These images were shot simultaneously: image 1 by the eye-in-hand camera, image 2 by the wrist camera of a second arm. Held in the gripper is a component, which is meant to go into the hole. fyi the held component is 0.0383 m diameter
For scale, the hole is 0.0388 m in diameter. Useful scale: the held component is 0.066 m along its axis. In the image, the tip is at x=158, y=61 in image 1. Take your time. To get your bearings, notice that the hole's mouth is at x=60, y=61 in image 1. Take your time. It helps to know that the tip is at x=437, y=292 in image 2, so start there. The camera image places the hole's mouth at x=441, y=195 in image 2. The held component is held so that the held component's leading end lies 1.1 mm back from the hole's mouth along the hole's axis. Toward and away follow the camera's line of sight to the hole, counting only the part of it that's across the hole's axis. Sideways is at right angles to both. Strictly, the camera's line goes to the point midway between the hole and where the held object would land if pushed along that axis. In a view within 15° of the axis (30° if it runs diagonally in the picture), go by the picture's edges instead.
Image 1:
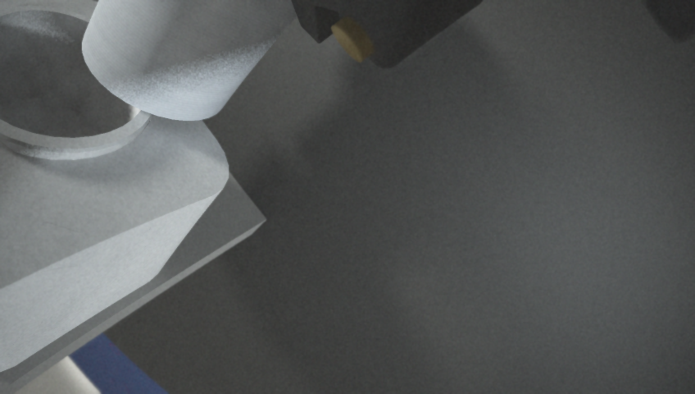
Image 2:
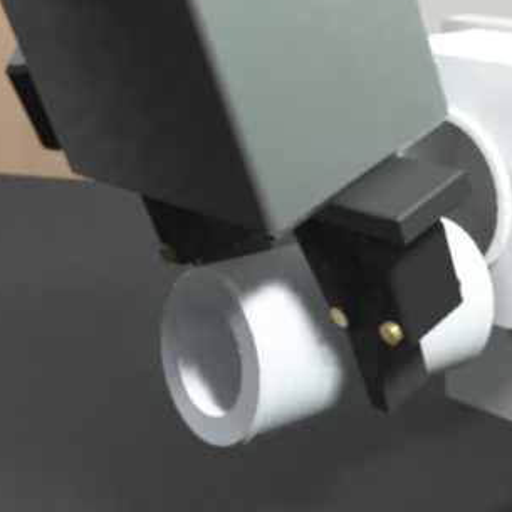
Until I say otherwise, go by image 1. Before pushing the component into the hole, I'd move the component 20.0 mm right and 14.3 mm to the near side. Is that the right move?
No. That move goes the wrong way. Swing the component's tail end 2.1° to the far side, pivoting on its tip. Shift the component 20.0 mm left and 14.3 mm to the near side. Then push it straight in.

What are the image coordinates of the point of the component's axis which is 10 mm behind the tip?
x=179, y=26

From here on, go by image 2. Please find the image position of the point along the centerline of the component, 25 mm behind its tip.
x=360, y=314

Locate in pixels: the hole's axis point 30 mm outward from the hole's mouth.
x=346, y=221

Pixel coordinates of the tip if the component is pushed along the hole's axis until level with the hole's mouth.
x=440, y=291

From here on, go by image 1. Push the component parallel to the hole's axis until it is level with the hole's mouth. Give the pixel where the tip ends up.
x=156, y=65
